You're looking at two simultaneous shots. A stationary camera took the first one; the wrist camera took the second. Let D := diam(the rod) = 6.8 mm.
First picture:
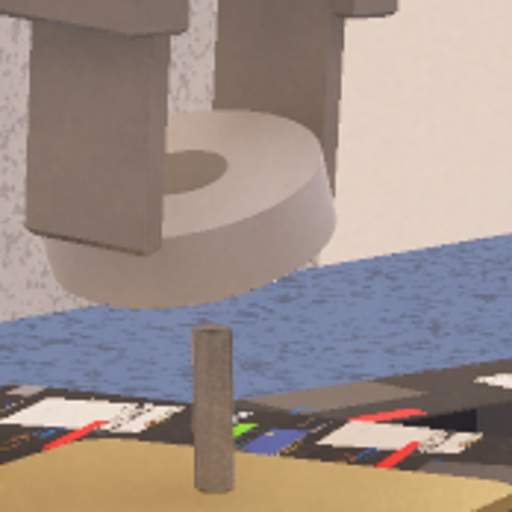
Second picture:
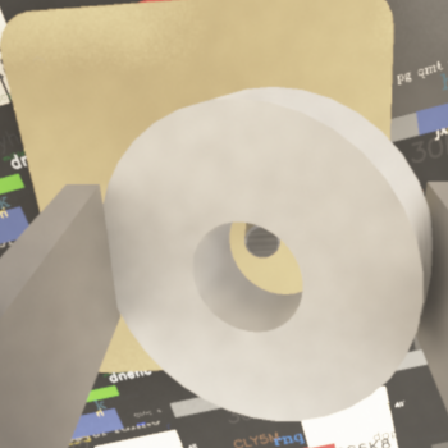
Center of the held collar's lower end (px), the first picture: (195, 241)
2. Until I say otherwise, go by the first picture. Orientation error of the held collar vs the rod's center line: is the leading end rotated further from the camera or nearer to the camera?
Further
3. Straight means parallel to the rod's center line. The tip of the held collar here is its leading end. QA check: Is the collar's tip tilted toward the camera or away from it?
The tip is tilted 18° away from the camera.
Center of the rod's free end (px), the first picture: (211, 327)
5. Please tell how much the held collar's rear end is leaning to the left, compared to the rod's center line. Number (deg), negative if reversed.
11
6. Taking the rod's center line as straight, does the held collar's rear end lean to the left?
Yes
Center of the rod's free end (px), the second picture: (262, 242)
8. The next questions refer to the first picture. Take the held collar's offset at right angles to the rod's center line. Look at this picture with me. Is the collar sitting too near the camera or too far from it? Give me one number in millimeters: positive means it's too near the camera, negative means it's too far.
-4.7 mm
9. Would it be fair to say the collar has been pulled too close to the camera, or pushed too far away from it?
pushed
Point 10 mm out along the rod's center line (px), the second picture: (262, 262)
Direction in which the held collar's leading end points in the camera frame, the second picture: [0.36, -0.42, 0.83]
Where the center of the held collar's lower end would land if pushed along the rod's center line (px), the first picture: (196, 322)
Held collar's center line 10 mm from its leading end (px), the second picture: (254, 270)
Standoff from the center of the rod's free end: 0.0144 m
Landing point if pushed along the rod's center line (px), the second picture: (275, 218)
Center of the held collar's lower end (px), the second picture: (277, 246)
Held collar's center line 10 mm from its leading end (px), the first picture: (182, 189)
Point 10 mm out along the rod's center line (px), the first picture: (210, 270)
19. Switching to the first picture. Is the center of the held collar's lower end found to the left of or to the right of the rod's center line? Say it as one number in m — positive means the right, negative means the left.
-0.0025
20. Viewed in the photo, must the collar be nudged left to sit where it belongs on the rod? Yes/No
No
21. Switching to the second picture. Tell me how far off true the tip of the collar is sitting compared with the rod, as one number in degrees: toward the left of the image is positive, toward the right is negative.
-21°
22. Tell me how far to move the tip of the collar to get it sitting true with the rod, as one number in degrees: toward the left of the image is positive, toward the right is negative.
21°
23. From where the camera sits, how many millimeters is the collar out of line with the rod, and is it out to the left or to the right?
2.6 mm, to the right
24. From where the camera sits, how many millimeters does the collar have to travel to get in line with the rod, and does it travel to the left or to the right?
2.6 mm, to the left
